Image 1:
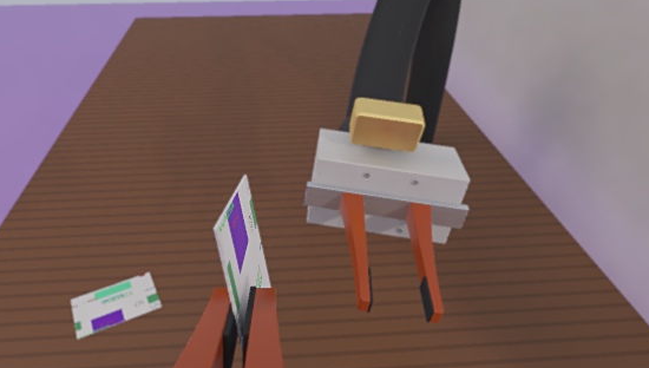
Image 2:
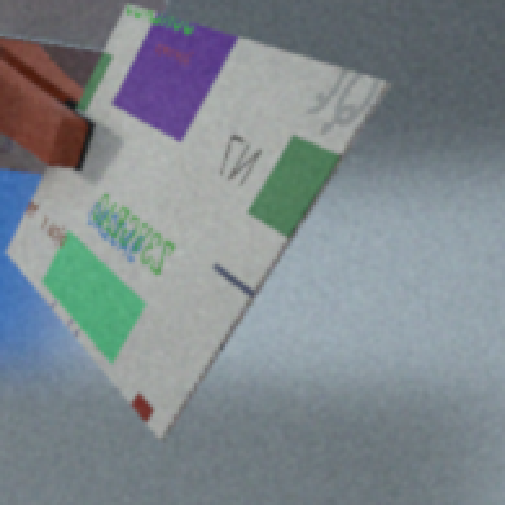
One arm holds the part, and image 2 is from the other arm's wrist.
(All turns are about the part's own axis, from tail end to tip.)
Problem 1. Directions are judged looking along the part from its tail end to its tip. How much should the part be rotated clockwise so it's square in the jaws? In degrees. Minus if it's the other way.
+11

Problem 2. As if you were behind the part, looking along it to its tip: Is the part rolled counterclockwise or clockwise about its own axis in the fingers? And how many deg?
11° counterclockwise
